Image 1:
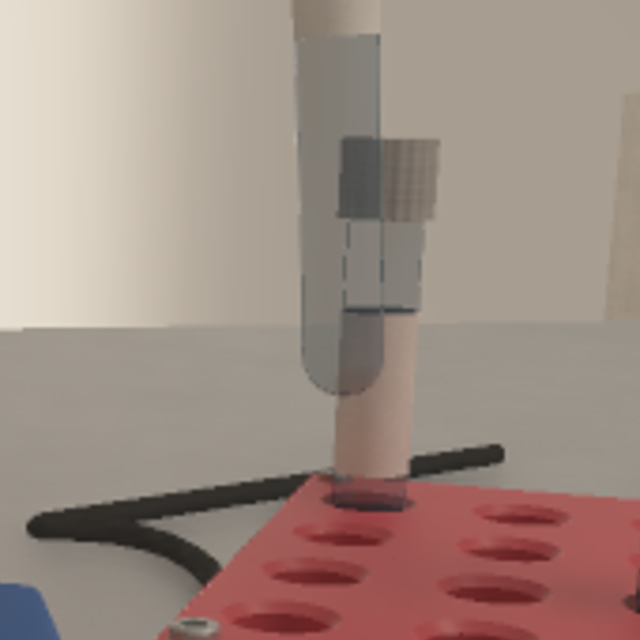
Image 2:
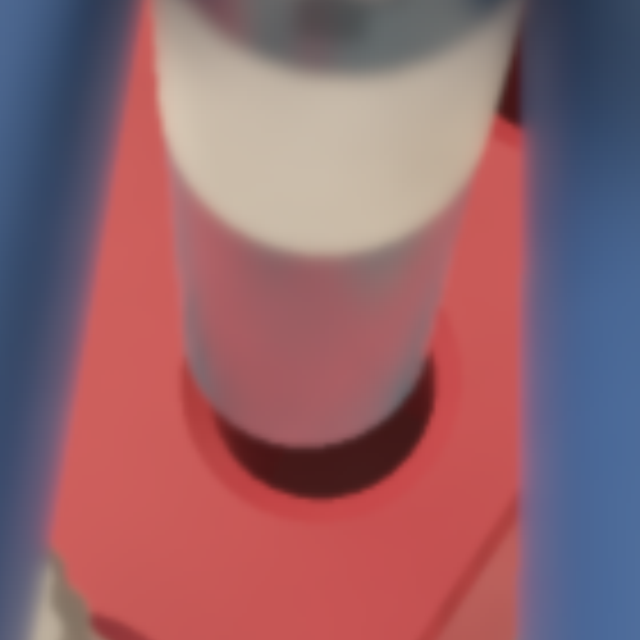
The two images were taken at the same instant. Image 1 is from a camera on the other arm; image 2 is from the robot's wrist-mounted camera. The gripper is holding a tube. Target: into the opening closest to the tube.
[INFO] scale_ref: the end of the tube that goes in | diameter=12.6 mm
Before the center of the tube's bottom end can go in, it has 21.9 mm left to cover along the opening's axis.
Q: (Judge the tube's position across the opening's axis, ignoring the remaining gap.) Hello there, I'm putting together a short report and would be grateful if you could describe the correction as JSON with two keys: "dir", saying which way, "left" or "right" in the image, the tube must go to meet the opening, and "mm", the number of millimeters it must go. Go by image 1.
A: {"dir": "right", "mm": 1.2}
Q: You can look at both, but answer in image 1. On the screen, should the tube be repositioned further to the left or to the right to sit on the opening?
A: It should be repositioned further to the right.
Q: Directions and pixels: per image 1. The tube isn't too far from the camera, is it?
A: Yes, it is.
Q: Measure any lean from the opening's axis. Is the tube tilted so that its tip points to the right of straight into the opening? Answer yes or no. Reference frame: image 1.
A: yes
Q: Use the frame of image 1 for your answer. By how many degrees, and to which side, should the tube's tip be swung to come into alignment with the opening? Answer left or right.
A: 4 degrees, left
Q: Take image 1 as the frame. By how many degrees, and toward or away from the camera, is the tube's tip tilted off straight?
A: 2 degrees, away from the camera.
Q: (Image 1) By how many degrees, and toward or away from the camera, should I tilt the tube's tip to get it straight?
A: 2 degrees, toward the camera.
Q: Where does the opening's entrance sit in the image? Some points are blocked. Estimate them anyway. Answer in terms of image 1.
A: [344, 533]
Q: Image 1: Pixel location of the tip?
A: [344, 395]
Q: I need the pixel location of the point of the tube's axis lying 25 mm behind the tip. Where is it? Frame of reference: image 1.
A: [340, 234]
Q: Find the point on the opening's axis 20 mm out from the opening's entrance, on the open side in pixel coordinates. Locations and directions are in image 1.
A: [351, 409]
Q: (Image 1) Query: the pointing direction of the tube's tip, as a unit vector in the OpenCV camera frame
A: [0.07, 0.97, 0.25]
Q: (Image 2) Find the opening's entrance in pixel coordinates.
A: [321, 379]
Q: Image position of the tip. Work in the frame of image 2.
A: [304, 341]
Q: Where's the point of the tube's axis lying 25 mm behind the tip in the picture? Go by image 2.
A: [313, 244]
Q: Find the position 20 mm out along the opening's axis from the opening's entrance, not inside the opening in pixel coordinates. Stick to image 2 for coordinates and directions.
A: [297, 314]
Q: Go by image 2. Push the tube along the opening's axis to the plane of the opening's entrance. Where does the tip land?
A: [330, 410]
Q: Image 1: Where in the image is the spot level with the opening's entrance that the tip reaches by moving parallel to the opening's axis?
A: [336, 531]
